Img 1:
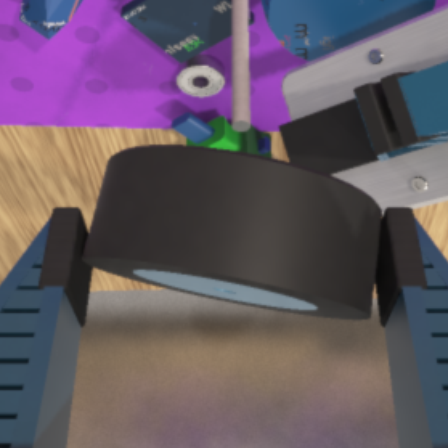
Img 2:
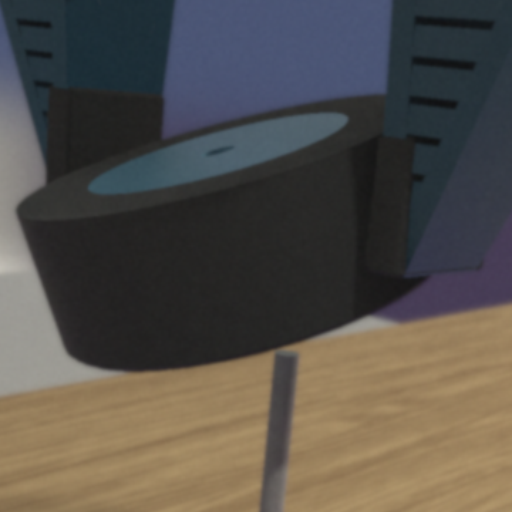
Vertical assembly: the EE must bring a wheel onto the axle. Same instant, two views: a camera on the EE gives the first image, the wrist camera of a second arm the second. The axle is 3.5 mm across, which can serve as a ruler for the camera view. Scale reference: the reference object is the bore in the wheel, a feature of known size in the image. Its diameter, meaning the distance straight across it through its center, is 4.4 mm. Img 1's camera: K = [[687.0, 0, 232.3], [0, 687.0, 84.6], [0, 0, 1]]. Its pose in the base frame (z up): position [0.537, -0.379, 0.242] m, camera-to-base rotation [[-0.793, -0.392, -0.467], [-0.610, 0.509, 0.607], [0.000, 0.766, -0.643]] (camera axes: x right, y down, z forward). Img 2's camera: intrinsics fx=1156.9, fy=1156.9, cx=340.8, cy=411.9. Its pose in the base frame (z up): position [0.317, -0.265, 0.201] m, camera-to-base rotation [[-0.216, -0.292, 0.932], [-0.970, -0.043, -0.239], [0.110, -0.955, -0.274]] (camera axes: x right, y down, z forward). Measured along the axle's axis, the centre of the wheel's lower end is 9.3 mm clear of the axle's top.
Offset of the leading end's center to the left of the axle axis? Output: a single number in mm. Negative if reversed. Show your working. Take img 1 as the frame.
Leading end at [243, 189], axle at [241, 126]
Gap along the axis ≈ 9.3 mm
Pushed straight on, it lands at [242, 149]
Its miss has a component of 1.6 px to the right
Scale that way ≈ 5.12 px/mm
Offset = 1.6 / 5.12 = 0.3 mm
Answer: -0.3
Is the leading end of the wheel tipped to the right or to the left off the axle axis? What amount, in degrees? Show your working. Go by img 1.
Leading end at [243, 189]
10 mm back along its center line: [233, 241]
If it were straight, that would be at [244, 236]
The difference has a component of 10.4 px to the left
At about 5.45 px/mm, that's 10.4 / 5.45 = 1.9 mm
Its rear end leans asin(1.9 / 10) = 11° that way, so its leading end points to the right
Answer: 11 degrees right
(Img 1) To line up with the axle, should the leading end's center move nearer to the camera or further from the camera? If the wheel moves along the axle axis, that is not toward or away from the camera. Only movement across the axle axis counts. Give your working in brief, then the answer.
Img 1: leading end at [243, 189], axle at [241, 126]
Img 2: leading end at [257, 291], axle at [287, 353]
Let g be the gap along the axis, d the offset away from img 1's camera, and s the offset to the right in img 1
s ≈ 0.3 mm
In img 1 it looks 12.0 mm out along the axis: 0.8 g + 0.6 d = 12.0
In img 2 it looks 7.7 mm out along the axis: 0.97 g - 0.18 d - 0.15 s = 7.7
Solving: g = 9.4 mm, d = 7.5 mm
Answer: nearer
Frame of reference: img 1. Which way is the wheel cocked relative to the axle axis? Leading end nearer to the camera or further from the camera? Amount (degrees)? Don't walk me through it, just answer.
18 degrees nearer
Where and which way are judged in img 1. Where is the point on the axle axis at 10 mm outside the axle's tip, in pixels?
[241, 170]
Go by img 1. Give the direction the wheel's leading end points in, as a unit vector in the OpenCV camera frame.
[0.19, -0.91, 0.36]
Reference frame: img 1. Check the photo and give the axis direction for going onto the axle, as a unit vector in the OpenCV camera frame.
[0.00, -0.77, 0.64]
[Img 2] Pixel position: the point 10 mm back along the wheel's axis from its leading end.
[237, 219]
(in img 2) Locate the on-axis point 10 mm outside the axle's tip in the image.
[294, 282]
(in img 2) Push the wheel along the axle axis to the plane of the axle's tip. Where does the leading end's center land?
[251, 359]
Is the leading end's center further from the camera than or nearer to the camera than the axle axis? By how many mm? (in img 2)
5.9 mm nearer
